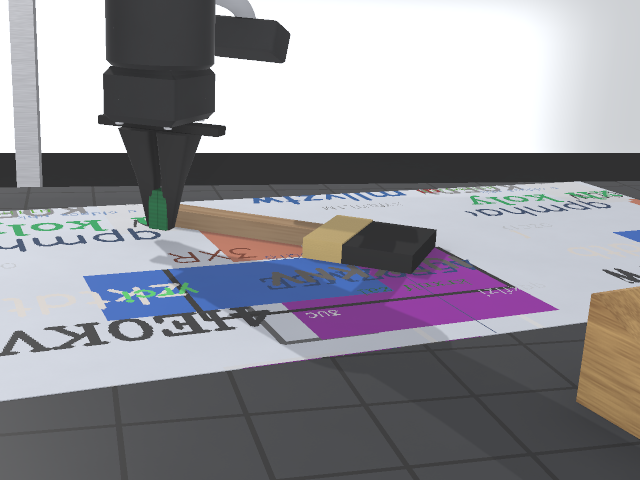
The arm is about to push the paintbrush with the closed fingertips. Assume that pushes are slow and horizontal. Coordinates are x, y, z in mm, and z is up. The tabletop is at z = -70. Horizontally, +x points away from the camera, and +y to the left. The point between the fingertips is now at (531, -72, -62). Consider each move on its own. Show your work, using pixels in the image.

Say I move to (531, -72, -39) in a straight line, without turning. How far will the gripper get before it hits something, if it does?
Path of the gripper's tip: (161, 228) to (161, 193)
Height above the table: 8 mm to 31 mm
Nothing is in the way.
Answer: All the way

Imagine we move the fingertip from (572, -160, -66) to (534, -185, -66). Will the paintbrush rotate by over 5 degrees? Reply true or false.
Center of mass: (326, 236)
Path: (296, 223) to (331, 240)
Looking along the push, its line passes 2 mm left of the center of mass.
That leaves almost no lever to turn it.
Answer: false

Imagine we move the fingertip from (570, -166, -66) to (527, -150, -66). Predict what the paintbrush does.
Center of mass: (326, 236)
Path: (303, 225) to (279, 240)
Looking along the push, its line passes 26 mm right of the center of mass.
Pushing on the right turns it counterclockwise.
Answer: It slides, and turns counterclockwise by about 25° (seen from above).
